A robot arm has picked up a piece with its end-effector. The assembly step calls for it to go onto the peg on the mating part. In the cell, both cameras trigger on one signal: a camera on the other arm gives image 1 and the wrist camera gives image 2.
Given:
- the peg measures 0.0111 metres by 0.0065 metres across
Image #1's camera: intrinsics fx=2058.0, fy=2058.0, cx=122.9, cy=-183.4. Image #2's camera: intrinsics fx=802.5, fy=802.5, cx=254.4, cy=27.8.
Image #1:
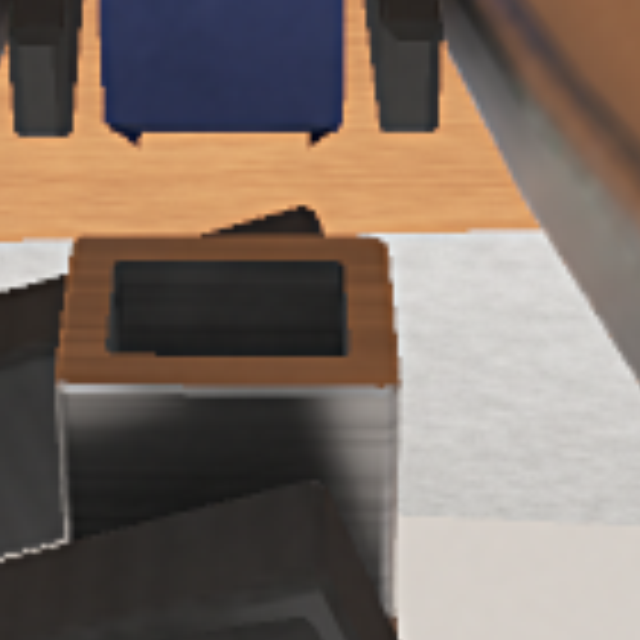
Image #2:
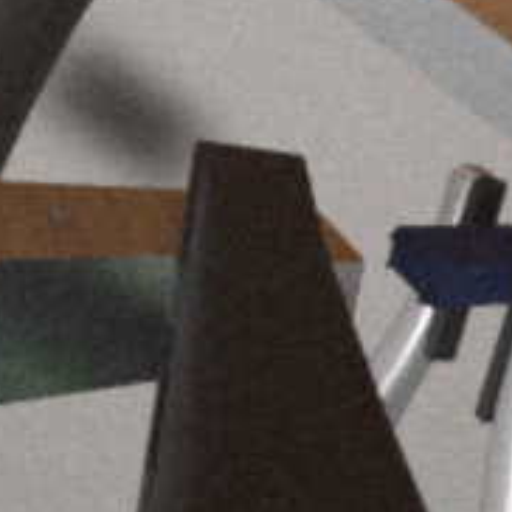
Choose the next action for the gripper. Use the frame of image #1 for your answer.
It's lined up and straight, so slide it straight on.
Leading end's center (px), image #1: (227, 306)
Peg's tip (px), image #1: (224, 112)
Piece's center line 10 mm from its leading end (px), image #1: (230, 456)
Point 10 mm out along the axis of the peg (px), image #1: (227, 278)
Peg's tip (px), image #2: (404, 266)
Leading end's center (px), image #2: (327, 269)
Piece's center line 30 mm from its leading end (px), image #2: (96, 279)
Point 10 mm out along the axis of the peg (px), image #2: (339, 269)
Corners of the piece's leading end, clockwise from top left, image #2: (308, 198), (367, 258), (348, 350), (293, 278)
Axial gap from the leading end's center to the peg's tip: 11.8 mm
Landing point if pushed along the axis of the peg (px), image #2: (404, 266)
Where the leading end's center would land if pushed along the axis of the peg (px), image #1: (224, 112)
